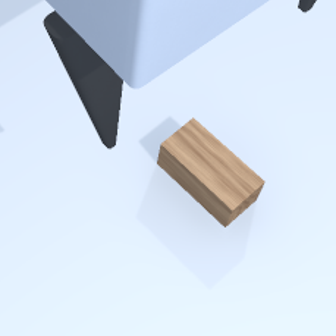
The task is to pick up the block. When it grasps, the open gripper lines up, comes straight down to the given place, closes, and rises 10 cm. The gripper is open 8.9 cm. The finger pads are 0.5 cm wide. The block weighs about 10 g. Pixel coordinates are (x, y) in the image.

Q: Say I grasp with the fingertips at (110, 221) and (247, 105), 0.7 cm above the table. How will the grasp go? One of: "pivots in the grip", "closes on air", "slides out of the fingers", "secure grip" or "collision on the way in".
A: secure grip
